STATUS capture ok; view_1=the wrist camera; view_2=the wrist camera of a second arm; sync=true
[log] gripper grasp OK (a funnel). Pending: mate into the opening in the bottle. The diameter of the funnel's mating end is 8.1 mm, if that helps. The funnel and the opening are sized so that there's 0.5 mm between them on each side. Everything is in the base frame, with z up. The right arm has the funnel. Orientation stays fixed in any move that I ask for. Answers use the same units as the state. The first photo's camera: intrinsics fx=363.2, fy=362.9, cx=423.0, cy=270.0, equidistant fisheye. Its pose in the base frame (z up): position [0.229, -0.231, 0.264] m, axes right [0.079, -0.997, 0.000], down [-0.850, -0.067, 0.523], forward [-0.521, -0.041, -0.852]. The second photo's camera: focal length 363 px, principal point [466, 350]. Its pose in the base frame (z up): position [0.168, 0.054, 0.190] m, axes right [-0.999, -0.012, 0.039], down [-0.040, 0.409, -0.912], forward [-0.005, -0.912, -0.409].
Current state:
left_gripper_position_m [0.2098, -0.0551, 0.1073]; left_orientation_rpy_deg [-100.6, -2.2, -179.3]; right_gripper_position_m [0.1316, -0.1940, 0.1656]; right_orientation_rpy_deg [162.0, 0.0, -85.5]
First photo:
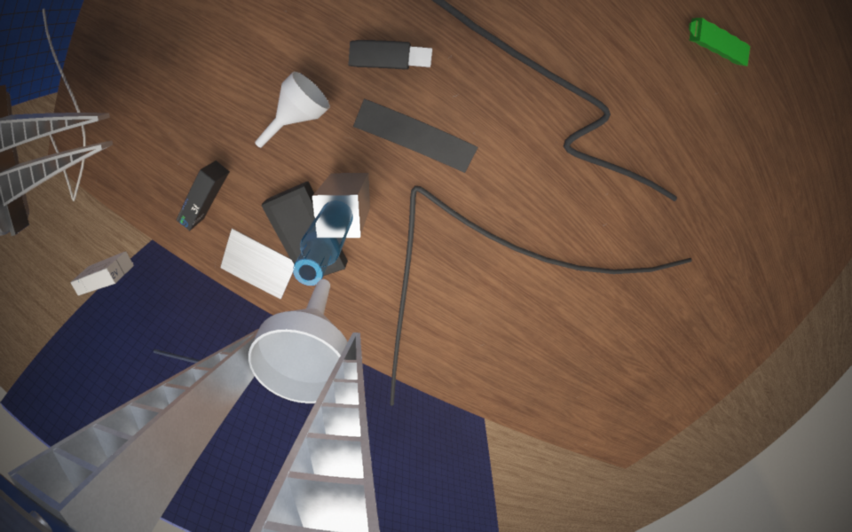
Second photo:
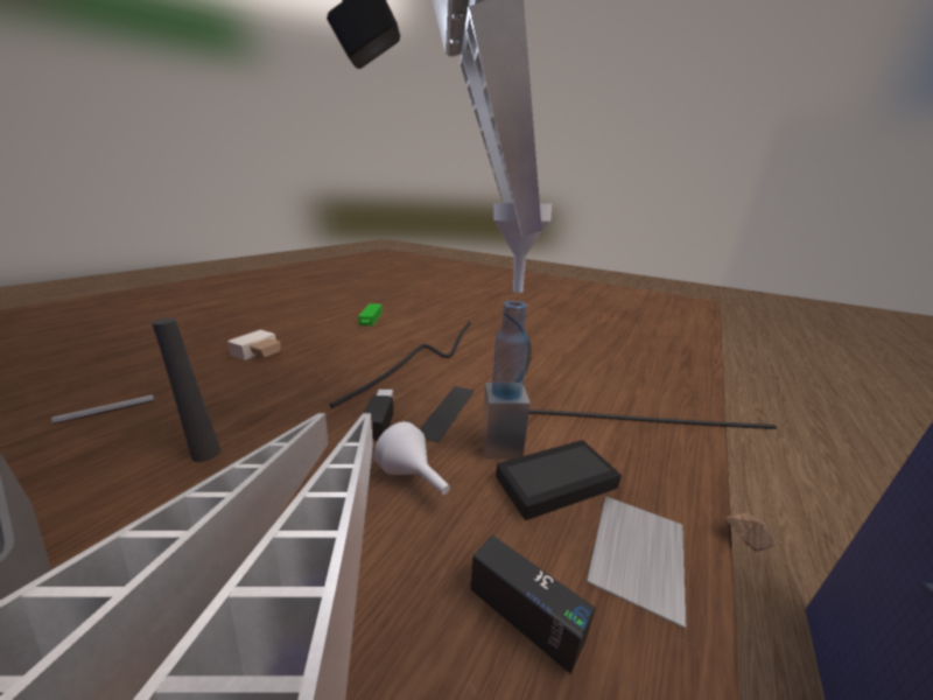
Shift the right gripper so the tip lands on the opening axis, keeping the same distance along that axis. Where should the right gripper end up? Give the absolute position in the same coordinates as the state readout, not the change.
[0.1338, -0.1846, 0.1656]
